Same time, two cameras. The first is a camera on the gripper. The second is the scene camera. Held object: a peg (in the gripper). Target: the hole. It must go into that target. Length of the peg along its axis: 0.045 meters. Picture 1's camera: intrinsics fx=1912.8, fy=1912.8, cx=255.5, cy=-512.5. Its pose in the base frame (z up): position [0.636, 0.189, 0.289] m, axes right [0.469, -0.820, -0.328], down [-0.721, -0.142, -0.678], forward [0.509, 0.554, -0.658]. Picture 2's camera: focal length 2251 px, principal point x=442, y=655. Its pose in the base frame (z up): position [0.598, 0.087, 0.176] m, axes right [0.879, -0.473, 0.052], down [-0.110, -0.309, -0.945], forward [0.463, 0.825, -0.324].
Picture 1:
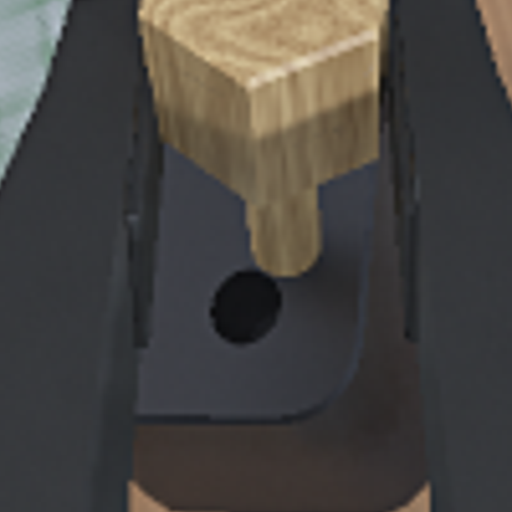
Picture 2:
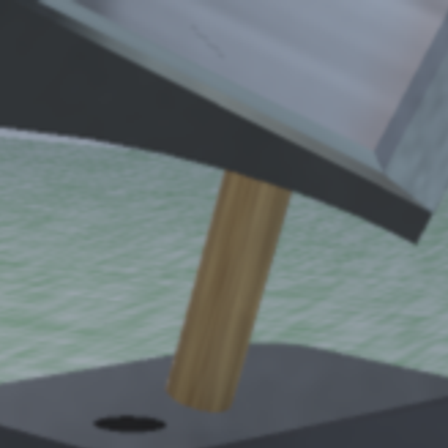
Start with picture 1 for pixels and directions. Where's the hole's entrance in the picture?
x=245, y=306
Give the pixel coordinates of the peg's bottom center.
x=285, y=242
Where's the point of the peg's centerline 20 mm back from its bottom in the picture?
x=278, y=132
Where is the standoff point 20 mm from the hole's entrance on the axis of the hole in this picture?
x=164, y=209
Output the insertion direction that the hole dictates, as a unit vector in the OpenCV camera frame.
[0.33, 0.68, 0.66]
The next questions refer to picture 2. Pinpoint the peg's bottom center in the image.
x=198, y=396
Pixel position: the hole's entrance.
x=130, y=424
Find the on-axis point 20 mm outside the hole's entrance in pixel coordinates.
x=131, y=199
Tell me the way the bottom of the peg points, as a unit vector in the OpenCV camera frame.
[-0.30, 0.84, 0.45]
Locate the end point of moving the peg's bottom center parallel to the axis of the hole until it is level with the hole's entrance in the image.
x=198, y=425
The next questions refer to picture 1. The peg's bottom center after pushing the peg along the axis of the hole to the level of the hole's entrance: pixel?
x=294, y=255
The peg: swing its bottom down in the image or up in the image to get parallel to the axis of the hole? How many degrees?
0°
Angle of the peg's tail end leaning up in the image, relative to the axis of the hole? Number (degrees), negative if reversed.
0
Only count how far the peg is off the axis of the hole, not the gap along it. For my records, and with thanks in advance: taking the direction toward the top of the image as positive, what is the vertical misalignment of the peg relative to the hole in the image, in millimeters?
+3.9 mm
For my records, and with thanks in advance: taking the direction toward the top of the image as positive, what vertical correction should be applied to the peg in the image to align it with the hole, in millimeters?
-3.9 mm
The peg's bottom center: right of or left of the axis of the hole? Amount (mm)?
4.6 mm right
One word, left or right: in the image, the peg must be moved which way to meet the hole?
left
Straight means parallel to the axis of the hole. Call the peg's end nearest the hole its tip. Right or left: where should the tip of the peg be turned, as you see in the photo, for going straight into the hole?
right
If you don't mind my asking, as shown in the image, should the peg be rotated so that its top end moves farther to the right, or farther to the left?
Its top end should move 17° farther to the left.
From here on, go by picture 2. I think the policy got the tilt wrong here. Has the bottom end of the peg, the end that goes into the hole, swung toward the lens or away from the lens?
away
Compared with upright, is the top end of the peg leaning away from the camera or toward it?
toward
